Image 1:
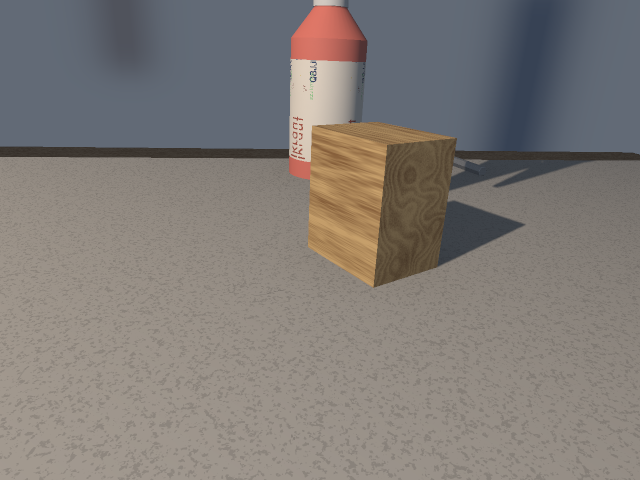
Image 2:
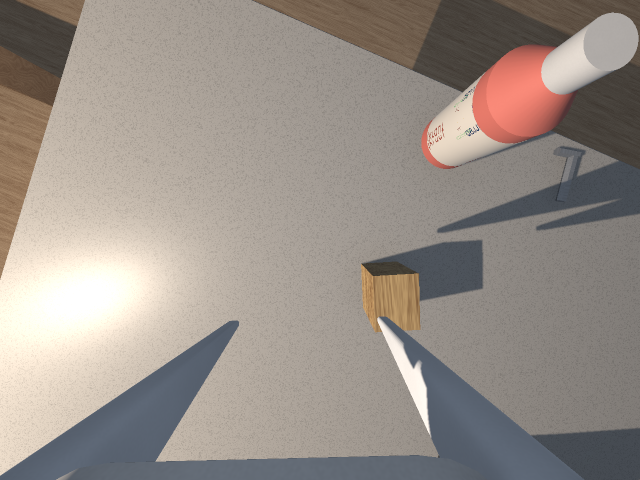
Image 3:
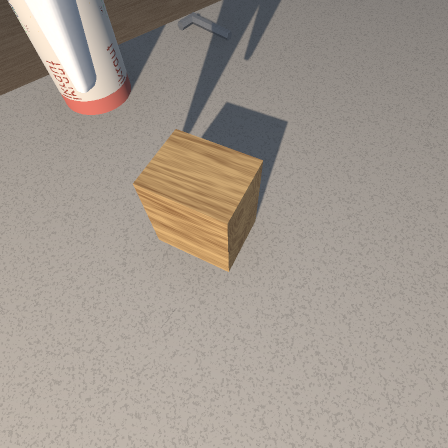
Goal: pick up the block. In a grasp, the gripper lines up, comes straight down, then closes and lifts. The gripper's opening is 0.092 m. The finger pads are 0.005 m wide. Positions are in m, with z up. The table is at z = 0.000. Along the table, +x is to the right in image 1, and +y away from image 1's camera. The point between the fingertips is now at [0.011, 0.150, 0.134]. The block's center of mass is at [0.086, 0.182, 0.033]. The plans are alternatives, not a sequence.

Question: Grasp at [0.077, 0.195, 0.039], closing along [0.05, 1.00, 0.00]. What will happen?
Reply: It slips out as the fingers close.

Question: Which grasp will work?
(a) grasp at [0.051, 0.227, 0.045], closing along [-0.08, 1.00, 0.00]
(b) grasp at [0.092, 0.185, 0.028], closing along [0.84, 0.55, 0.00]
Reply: (b)

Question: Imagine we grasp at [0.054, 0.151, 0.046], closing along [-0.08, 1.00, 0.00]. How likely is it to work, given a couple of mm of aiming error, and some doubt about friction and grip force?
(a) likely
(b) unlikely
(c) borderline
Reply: b

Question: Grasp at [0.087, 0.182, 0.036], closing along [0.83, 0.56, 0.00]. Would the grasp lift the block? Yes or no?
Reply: Yes

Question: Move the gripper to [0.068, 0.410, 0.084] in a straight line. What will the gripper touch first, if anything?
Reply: The bottle

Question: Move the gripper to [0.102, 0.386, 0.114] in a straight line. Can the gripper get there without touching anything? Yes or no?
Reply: No

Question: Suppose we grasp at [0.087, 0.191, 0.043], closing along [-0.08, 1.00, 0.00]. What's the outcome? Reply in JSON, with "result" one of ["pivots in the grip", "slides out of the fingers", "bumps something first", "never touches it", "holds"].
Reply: {"result": "holds"}

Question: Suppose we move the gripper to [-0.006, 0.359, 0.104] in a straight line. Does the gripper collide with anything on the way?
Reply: Yes

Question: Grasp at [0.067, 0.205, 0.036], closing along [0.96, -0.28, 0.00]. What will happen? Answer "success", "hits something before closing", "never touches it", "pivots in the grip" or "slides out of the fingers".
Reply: slides out of the fingers
